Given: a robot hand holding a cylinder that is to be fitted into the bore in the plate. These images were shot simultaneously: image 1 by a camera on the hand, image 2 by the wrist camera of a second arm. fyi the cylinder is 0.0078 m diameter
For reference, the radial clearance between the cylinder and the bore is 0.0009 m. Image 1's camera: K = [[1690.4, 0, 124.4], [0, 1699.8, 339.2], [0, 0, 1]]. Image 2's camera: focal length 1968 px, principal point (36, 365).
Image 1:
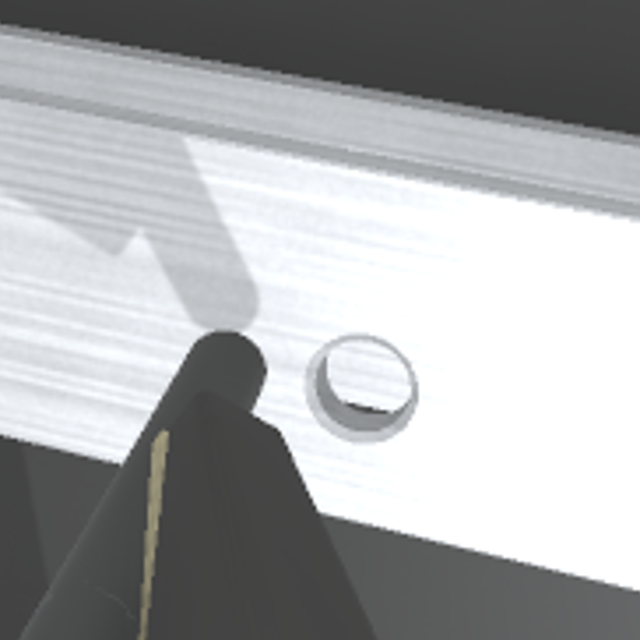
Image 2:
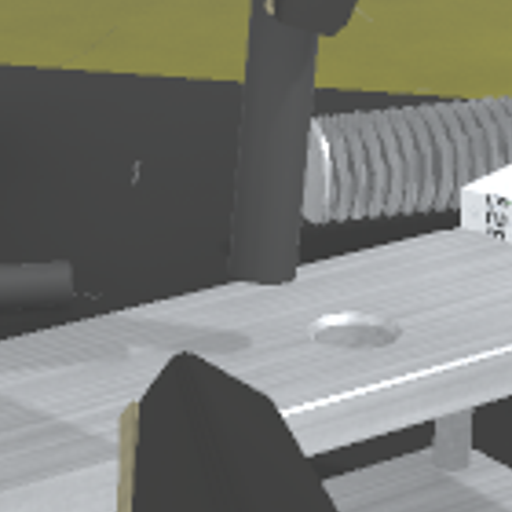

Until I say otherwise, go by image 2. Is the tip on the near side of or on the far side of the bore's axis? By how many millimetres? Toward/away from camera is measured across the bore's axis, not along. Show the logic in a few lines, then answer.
Image 2: tip at (262, 274), bore at (354, 330)
Image 1: tip at (226, 369), bore at (360, 389)
Let g be the gap along the axis, d the offset away from image 2's camera, and s the offset to the right in image 2
s ≈ -10.8 mm
In image 2 it looks 6.3 mm out along the axis: 0.93 g + 0.38 d + 0.01 s = 6.3
In image 1 it looks 4.8 mm out along the axis: 0.37 g - 0.89 d + 0.28 s = 4.8
Solving: g = 9.0 mm, d = -5.1 mm
Answer: near side, 5.1 mm

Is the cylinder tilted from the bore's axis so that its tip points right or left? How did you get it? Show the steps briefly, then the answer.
Tip at (262, 274)
20 mm back along its center line: (277, 104)
If it were straight, that would be at (262, 105)
The difference has a component of 14.2 px right
At about 9.03 px/mm, that's 14.2 / 9.03 = 1.6 mm
Its rear end leans asin(1.6 / 20) = 5° that way, so its tip points left
Answer: left

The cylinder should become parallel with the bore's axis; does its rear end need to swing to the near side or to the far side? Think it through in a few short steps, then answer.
Tip at (262, 274)
20 mm back along its center line: (277, 104)
If it were straight, that would be at (262, 105)
The difference has a component of 2.5 px to the far side
At about 2.47 px/mm, that's 2.5 / 2.47 = 1.0 mm
Its rear end leans asin(1.0 / 20) = 3° that way, so its tip points to the near side
Answer: near side
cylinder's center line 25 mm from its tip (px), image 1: (173, 472)
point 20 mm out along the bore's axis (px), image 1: (317, 463)
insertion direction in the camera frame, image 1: [0.32, -0.29, 0.90]
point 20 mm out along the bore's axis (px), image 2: (358, 169)
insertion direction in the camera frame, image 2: [0.04, 0.92, 0.39]
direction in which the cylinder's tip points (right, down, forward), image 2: [-0.04, 0.93, 0.36]
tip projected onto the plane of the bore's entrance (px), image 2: (261, 346)
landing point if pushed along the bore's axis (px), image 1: (249, 341)

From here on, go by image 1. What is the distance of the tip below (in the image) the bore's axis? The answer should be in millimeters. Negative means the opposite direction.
-3.8
